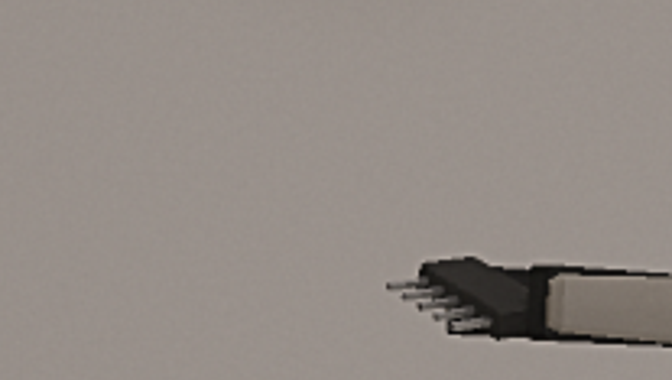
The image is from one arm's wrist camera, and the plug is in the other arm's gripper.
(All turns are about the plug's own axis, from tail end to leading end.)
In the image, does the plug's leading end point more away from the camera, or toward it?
toward
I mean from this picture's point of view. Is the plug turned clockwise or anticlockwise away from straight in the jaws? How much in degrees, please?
26° clockwise
